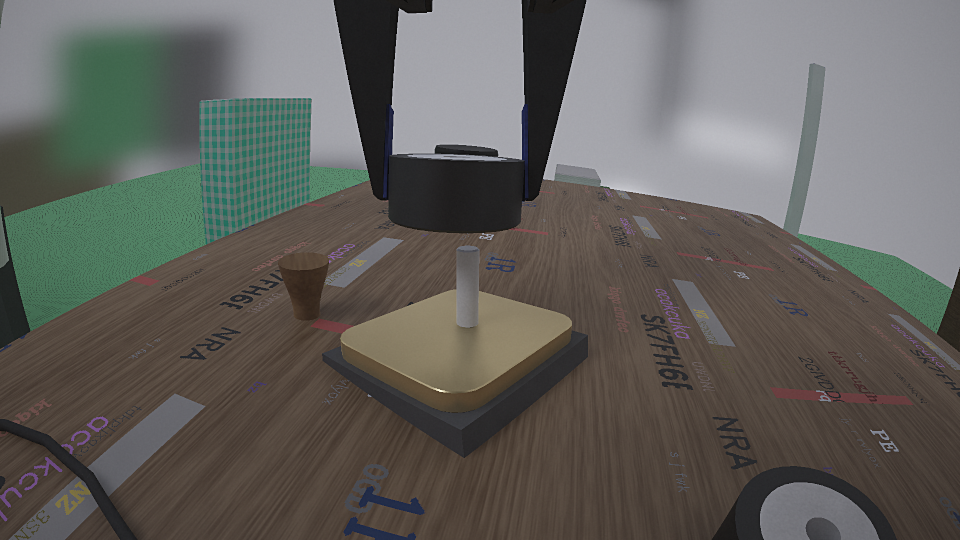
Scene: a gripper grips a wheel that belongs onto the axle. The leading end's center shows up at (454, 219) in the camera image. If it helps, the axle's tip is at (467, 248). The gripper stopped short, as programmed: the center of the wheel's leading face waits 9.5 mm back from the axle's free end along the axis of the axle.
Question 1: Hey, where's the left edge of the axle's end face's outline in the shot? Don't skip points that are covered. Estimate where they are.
(458, 248)
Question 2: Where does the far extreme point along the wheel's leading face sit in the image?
(455, 209)
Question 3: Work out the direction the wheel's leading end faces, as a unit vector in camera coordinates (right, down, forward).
[-0.05, 0.96, 0.29]
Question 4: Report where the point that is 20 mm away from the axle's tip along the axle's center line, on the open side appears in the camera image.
(468, 188)
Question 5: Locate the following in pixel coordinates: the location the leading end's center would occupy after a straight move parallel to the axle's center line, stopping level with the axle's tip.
(454, 247)
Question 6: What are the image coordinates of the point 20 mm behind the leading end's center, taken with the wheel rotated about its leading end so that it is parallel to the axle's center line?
(454, 158)
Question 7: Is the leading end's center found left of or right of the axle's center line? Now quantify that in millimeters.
Left, 4 mm
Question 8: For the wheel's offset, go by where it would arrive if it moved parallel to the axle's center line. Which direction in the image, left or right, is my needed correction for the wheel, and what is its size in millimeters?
Right, 4 mm
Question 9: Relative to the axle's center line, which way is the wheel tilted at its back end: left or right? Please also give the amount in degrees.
Right, 2°
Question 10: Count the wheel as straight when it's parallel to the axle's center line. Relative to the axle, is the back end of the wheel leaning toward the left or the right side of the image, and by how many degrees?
Toward the right side, 2 degrees
